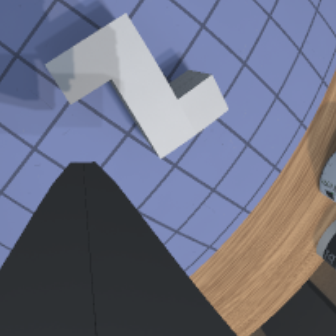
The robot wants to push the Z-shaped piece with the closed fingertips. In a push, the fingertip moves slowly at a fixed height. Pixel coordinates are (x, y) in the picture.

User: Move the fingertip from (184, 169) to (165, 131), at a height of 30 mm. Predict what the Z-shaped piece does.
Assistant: It slides along with almost no turn.

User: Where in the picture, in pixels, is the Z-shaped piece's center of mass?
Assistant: (138, 85)
